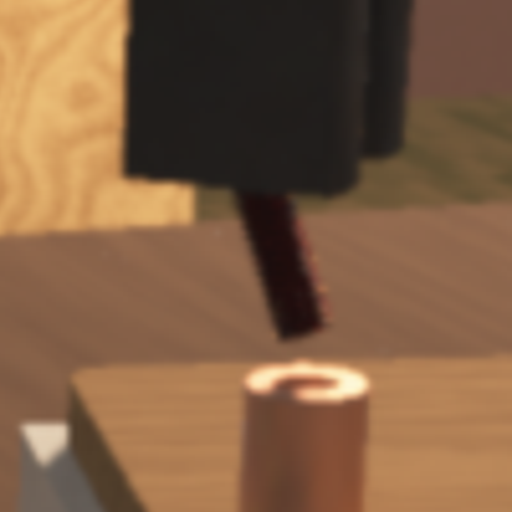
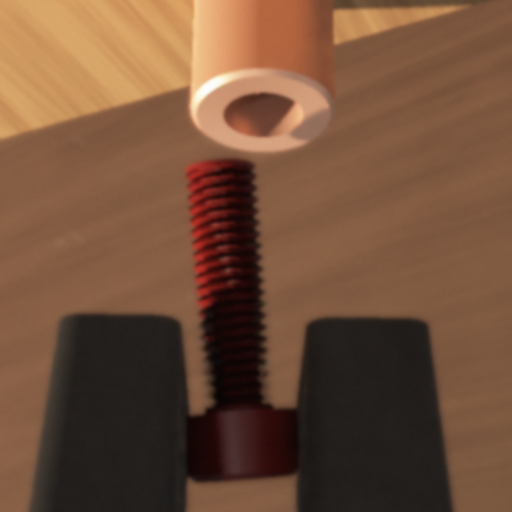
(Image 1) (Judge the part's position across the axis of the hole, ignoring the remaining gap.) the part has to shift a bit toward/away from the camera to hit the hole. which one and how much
toward, 3.7 mm
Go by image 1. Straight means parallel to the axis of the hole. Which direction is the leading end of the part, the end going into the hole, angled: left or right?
right
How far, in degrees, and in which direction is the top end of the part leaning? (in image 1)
20° to the left
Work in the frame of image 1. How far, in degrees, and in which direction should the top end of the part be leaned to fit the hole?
20° to the right
